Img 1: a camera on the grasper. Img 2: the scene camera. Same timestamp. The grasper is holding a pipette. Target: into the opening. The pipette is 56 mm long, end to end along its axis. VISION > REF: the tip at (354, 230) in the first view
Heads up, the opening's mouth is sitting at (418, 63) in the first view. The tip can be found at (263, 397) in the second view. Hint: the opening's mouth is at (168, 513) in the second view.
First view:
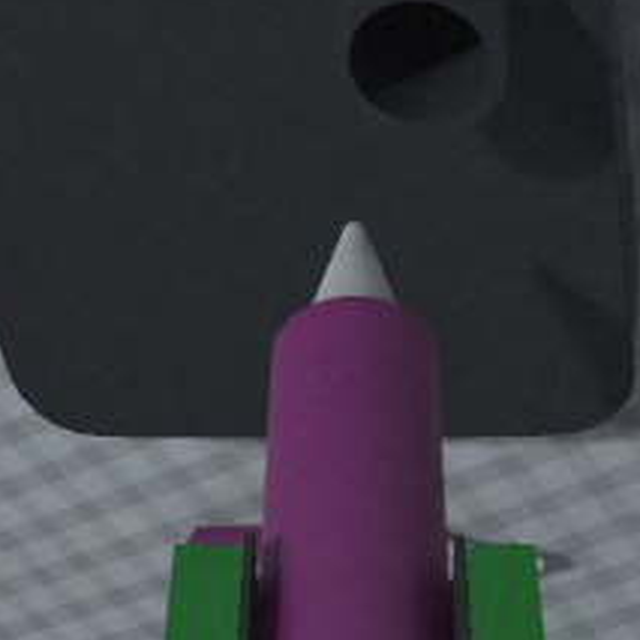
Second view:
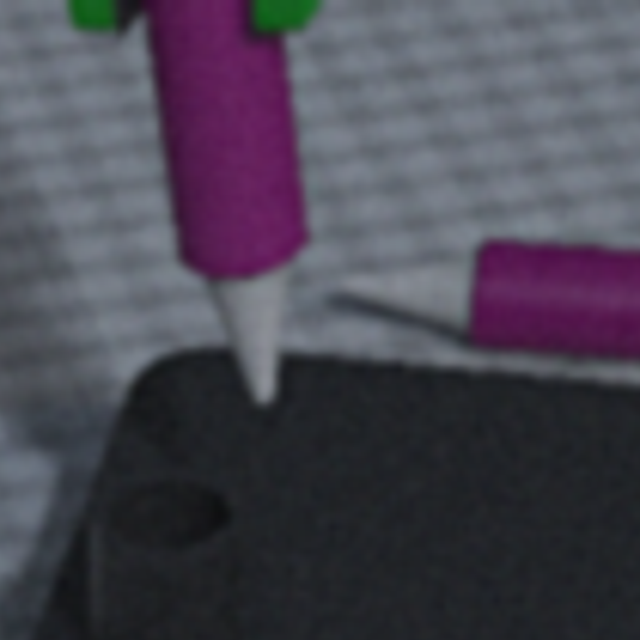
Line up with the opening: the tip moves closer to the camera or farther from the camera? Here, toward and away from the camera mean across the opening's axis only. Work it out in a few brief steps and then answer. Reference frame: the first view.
The first view: tip at (354, 230), opening at (418, 63)
The second view: tip at (263, 397), opening at (168, 513)
Let g be the gap along the axis, d the offset away from the first view's camera, and s the offset to the right in the first view
s ≈ -1.9 mm
In the first view it looks 17.1 mm out along the axis: 0.52 g + 0.85 d + 0.01 s = 17.1
In the second view it looks 12.4 mm out along the axis: 0.83 g + 0.47 d + 0.29 s = 12.4
Solving: g = 6.4 mm, d = 16.2 mm
So: Closer
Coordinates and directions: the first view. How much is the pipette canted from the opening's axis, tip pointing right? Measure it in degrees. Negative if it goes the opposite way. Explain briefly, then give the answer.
Tip at (354, 230)
30 mm back along its center line: (354, 455)
If it were straight, that would be at (295, 448)
The difference has a component of 58.8 px right
At about 12.37 px/mm, that's 58.8 / 12.37 = 4.8 mm
Its tail end leans asin(4.8 / 30) = 9° that way, so its tip points left
So: -9
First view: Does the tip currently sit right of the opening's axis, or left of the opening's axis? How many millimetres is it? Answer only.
Left, 1.9 mm
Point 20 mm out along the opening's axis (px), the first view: (388, 185)
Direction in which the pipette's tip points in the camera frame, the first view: [0.00, -0.53, 0.85]
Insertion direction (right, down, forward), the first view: [0.16, -0.51, 0.84]
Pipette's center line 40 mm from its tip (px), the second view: (217, 52)
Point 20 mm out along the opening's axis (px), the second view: (171, 352)
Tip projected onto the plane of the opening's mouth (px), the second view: (261, 448)
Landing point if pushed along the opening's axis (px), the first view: (364, 191)
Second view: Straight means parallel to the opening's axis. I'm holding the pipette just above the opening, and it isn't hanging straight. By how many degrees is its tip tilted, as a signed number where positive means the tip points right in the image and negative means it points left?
8°
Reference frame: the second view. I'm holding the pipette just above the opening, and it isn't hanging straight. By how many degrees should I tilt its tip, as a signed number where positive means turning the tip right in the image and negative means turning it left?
-8°
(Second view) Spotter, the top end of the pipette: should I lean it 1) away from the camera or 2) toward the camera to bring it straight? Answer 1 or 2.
2
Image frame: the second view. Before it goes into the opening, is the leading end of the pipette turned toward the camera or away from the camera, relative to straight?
toward
